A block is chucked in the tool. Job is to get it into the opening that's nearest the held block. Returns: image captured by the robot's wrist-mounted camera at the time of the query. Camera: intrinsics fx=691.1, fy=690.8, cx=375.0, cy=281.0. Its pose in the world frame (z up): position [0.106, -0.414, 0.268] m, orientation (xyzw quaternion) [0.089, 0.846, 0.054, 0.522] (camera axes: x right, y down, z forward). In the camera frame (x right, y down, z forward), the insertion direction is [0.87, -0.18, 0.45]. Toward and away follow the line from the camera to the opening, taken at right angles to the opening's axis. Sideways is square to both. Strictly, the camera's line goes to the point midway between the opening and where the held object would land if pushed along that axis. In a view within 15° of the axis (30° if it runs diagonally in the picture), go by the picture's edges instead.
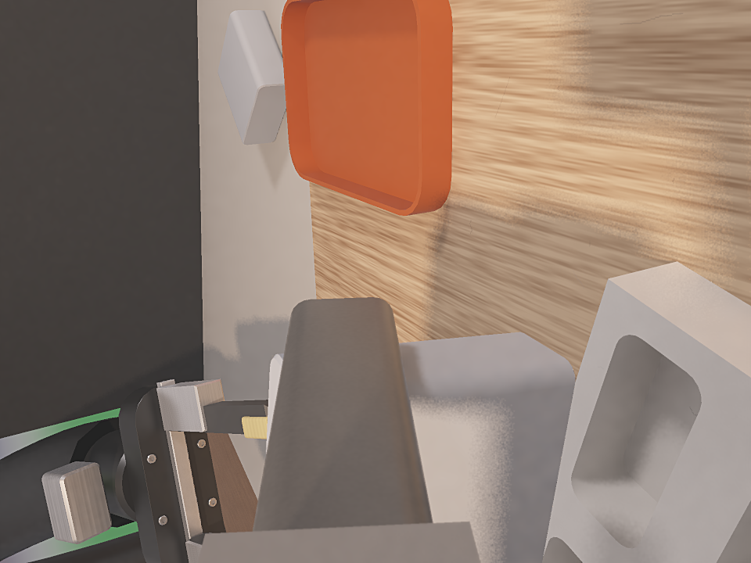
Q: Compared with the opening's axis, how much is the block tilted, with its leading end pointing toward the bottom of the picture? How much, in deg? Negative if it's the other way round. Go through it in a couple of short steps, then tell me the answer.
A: Leading end at (526, 461)
20 mm back along its center line: (453, 474)
If it were straight, that would be at (456, 488)
The difference has a component of 13.6 px toward the top of the picture
At about 4.69 px/mm, that's 13.6 / 4.69 = 2.9 mm
Its rear end leans asin(2.9 / 20) = 8° that way, so its leading end points toward the bottom of the picture
Answer: 8
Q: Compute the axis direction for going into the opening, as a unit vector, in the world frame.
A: [0.00, 0.00, -1.00]
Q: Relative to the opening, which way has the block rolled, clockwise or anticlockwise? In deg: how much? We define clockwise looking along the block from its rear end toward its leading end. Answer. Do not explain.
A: anticlockwise, 14°
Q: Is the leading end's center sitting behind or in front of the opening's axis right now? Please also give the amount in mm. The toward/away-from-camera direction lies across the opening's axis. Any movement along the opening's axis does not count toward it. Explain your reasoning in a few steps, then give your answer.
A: Leading end at (526, 461), opening at (628, 445)
Gap along the axis ≈ 43.7 mm
Pushed straight in, it lands at (654, 411)
Its miss has a component of 39.3 px toward the viewer
Scale that way ≈ 2.59 px/mm
Offset = 39.3 / 2.59 = 15.2 mm
Answer: in front, 15.2 mm
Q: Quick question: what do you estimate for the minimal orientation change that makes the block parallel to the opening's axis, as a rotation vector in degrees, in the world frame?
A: [-8, -2, 0]
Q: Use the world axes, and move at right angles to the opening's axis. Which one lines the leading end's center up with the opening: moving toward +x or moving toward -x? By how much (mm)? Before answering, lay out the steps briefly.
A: Move toward the bottom of the picture ≈ 5.6 mm, along [-0.36, 0.93, 0.00]
Move away from the viewer ≈ 15.1 mm, along [0.93, 0.36, 0.00]
x: 5.6 × -0.36 + 15.1 × 0.93 = 12.0 mm
Answer: +x, 12.0 mm
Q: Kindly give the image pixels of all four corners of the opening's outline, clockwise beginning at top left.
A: (622, 324), (709, 389), (632, 558), (566, 488)
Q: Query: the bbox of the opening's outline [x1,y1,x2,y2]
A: [566, 324, 709, 558]
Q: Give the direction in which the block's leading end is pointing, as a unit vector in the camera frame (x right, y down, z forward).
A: [0.91, -0.04, 0.42]
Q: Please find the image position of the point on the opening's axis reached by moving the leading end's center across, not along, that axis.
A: (504, 495)
